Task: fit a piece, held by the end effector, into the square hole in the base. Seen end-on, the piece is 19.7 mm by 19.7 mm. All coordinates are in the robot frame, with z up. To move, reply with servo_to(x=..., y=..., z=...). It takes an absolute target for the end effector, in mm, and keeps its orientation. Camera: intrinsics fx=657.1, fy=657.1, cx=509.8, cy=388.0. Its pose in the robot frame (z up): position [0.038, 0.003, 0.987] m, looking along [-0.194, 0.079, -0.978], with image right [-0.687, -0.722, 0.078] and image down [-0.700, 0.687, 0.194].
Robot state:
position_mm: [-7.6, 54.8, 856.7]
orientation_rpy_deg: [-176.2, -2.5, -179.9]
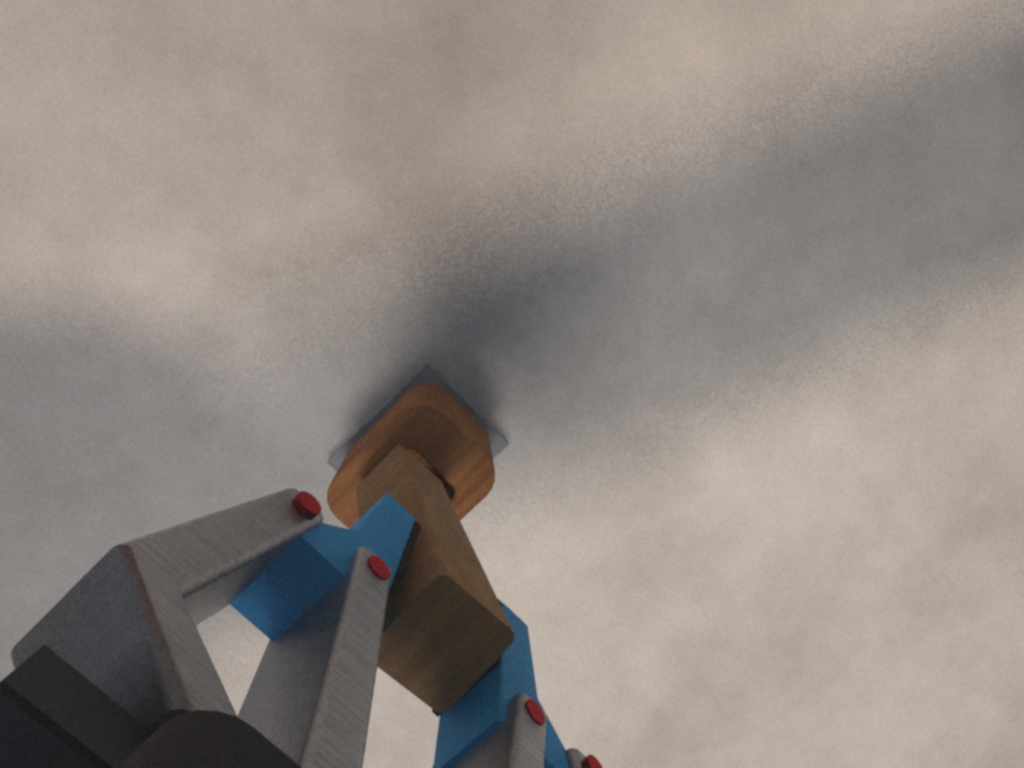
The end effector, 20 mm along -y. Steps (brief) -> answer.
Now at [-7.6, 54.8, 856.7]
Move by [0.0, -20.0, 0.0]
x: -7.6 + 0.0 = -7.6
y: 54.8 - 20.0 = 34.8
z: 856.7 + 0.0 = 856.7
Final answer: servo_to(x=-7.6, y=34.8, z=856.7)
